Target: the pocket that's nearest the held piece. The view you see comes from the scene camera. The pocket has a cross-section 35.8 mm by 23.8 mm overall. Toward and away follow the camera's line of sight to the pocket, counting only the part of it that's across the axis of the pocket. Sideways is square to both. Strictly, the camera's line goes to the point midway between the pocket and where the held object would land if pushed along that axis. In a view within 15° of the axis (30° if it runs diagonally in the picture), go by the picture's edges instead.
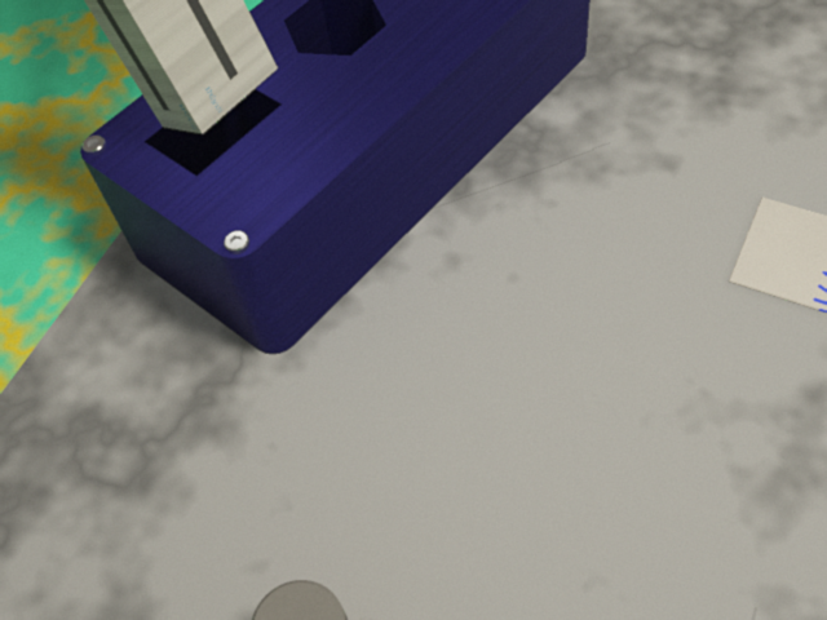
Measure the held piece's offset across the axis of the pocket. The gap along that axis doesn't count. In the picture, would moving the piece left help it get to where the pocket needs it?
Yes
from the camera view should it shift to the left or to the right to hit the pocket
to the left
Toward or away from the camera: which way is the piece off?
Toward the camera
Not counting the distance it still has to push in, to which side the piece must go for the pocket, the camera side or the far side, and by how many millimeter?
To the far side, 2.6 mm.
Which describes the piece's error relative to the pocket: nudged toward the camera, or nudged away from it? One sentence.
It's nudged toward the camera.
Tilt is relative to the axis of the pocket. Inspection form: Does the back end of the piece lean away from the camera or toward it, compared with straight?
The back end leans 19° away from the camera.
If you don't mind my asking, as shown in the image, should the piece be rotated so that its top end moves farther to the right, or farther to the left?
Its top end should move 10° farther to the right.
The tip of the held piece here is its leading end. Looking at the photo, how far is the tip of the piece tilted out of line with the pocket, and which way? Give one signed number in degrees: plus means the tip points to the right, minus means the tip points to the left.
10°
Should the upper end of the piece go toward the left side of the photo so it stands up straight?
No
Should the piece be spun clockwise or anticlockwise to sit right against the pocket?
clockwise
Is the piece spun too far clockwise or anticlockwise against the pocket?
anticlockwise
